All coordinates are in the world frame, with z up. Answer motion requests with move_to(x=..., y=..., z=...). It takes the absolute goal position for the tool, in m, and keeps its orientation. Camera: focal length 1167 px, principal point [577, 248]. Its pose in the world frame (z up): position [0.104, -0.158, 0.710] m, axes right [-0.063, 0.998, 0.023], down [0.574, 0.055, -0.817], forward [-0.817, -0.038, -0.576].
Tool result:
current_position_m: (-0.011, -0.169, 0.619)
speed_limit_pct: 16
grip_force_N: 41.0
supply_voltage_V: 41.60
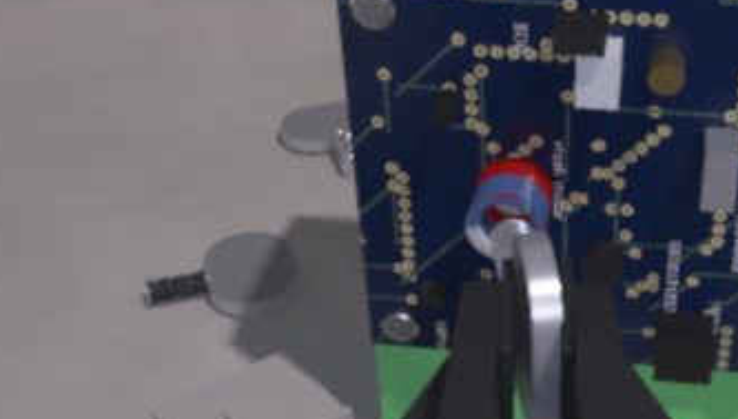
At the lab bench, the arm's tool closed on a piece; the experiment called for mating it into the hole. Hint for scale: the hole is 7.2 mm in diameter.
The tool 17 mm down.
move_to(x=-0.011, y=-0.169, z=0.602)
